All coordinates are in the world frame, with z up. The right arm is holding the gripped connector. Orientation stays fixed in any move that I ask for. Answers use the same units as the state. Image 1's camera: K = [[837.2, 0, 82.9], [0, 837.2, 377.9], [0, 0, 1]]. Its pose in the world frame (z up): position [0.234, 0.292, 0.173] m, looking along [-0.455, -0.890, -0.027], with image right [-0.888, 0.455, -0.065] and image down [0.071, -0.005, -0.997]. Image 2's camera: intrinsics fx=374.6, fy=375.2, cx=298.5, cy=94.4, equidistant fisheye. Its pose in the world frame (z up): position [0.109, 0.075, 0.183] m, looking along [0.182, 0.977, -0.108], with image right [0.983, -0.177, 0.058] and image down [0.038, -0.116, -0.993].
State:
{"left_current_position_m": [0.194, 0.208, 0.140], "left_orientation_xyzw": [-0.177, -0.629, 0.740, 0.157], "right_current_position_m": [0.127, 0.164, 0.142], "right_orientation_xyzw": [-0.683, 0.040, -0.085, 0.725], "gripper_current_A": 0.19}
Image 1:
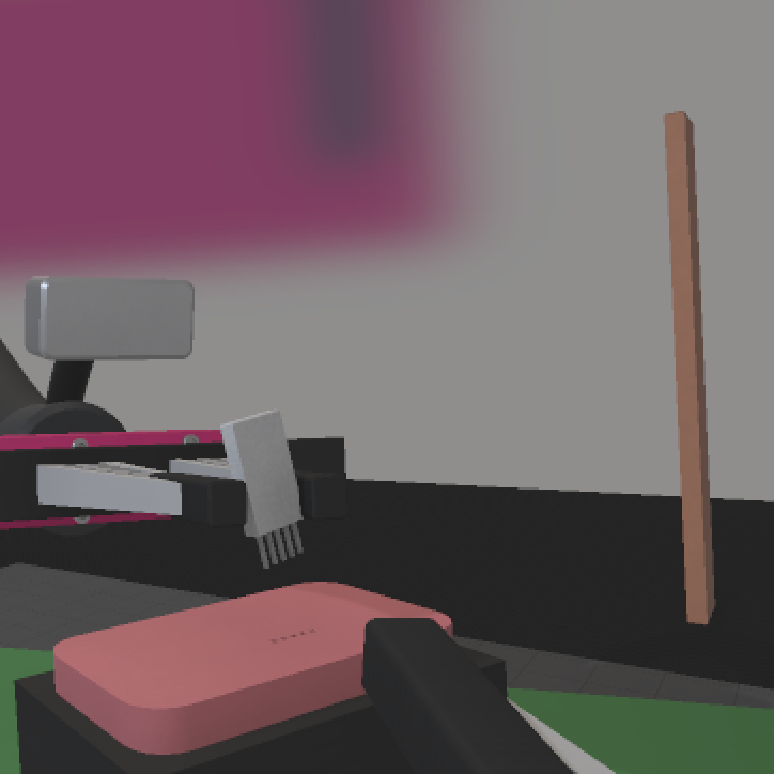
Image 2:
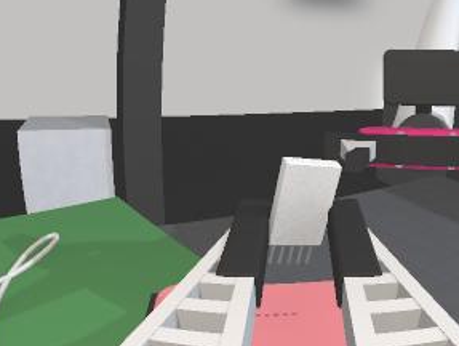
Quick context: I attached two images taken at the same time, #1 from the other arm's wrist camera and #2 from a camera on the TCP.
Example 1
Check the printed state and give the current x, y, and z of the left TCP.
[0.194, 0.208, 0.140]

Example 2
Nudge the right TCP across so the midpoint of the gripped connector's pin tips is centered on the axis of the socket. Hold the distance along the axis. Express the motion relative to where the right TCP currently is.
[-0.003, -0.002, 0.000]
